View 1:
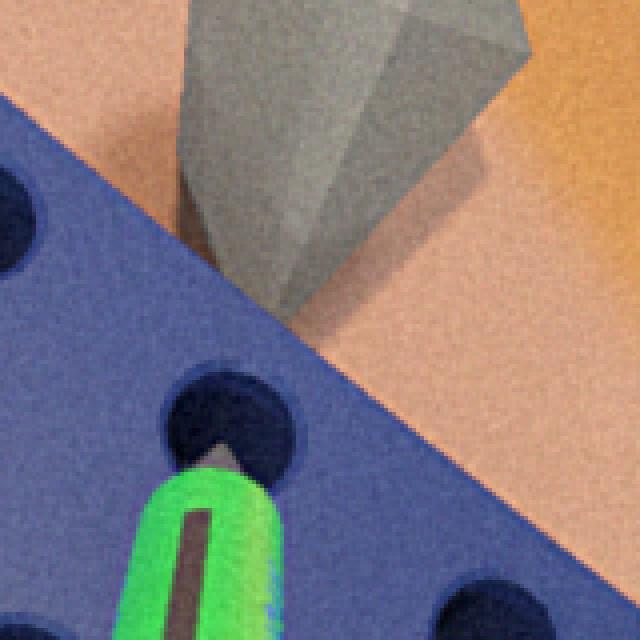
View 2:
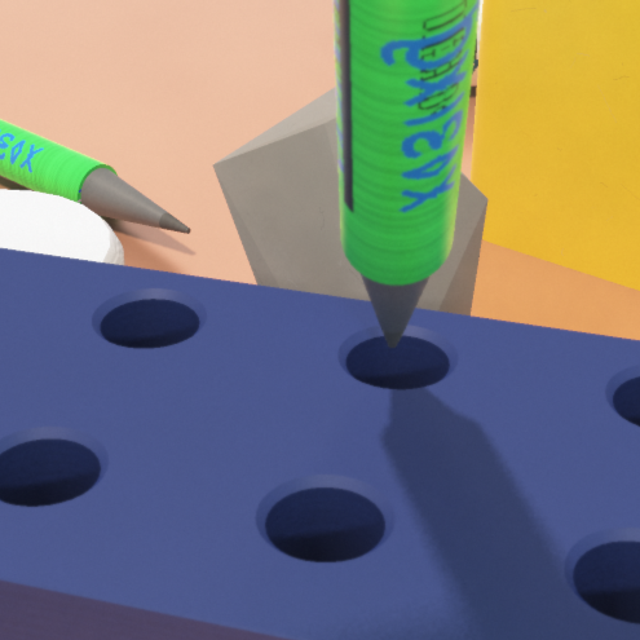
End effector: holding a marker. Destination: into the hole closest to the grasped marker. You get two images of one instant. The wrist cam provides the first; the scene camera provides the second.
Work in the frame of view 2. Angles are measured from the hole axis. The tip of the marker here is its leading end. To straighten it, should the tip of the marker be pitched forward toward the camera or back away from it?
The tip should be pitched forward toward the camera.
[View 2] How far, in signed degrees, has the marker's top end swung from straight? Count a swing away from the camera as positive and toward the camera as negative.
-33°
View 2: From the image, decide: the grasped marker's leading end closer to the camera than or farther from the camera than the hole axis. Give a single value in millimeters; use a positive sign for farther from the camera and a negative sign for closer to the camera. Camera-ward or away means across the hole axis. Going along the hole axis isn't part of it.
-4.7
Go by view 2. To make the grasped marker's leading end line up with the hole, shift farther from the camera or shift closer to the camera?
Farther
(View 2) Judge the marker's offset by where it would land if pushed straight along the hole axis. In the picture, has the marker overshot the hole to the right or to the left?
It has overshot to the left.
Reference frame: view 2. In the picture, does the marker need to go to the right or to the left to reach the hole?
It needs to go to the right.
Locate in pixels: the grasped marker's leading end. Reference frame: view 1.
(221, 450)
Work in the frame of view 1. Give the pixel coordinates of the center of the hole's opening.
(234, 431)
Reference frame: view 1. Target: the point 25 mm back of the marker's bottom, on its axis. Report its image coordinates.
(213, 513)
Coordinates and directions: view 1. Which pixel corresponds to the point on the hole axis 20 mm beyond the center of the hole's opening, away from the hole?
(276, 384)
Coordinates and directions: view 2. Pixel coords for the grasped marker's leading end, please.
(392, 343)
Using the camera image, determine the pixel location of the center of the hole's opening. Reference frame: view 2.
(397, 355)
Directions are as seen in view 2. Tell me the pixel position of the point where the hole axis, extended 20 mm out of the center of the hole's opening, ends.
(402, 239)
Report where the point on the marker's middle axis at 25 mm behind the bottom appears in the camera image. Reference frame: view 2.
(395, 264)
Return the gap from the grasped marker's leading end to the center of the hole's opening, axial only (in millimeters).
5.1
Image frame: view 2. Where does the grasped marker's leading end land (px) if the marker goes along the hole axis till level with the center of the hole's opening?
(391, 372)
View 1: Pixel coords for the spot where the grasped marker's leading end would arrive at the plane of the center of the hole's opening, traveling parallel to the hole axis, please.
(211, 461)
